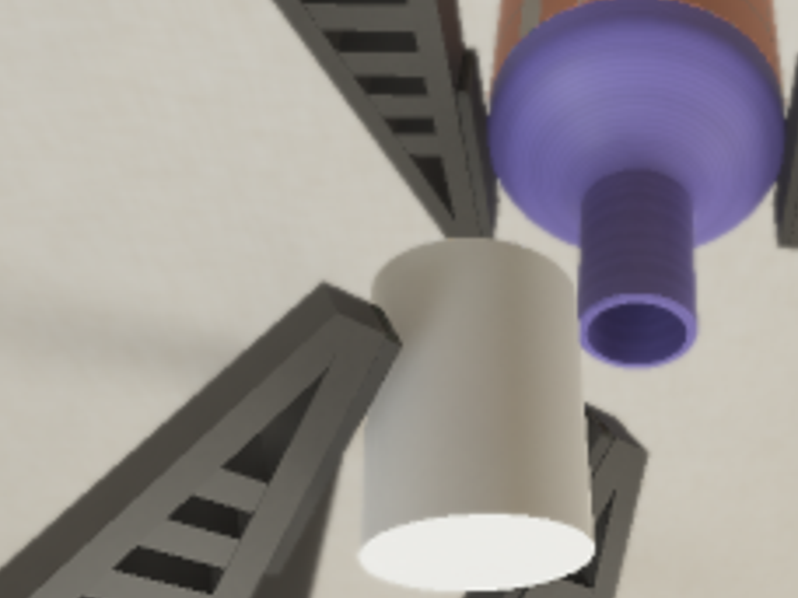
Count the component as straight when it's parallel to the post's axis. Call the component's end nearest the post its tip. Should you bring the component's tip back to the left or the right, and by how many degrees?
The right, 5°
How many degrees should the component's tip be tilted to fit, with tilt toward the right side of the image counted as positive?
5°
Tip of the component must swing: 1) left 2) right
2
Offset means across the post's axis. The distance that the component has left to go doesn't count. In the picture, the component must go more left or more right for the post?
More right
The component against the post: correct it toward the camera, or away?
away
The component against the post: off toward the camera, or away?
toward the camera
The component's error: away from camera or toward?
Toward the camera.
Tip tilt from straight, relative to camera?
5° toward the camera.
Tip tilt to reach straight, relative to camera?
5° away from the camera.
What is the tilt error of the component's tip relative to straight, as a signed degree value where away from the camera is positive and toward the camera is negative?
-5°
